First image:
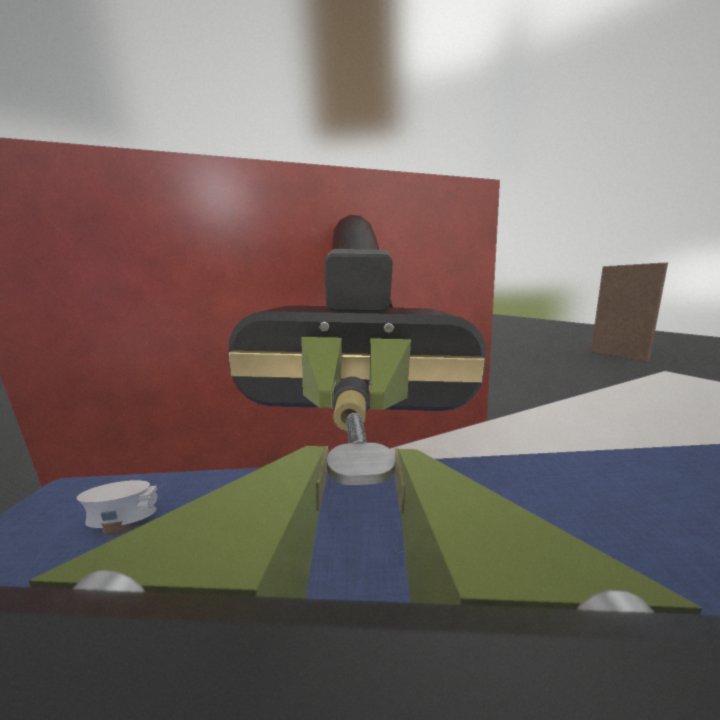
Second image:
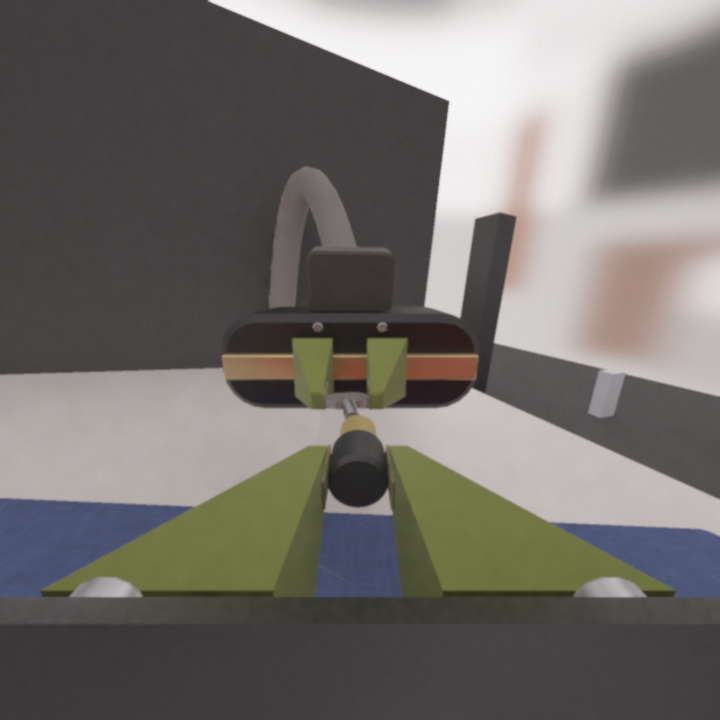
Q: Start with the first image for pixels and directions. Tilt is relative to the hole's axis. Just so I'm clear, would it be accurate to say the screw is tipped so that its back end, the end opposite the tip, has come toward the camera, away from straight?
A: No
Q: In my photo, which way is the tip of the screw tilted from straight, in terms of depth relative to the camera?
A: Toward the camera
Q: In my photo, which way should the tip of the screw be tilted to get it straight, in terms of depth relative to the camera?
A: Away from the camera
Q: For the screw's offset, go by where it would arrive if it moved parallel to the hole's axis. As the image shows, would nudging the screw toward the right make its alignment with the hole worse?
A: Yes
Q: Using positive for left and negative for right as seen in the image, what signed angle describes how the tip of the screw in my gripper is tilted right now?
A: 7.7°
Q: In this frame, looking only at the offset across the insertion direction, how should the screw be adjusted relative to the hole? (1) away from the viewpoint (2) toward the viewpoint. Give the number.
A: 1
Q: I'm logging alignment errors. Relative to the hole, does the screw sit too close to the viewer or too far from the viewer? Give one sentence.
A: It sits too close to the viewer.
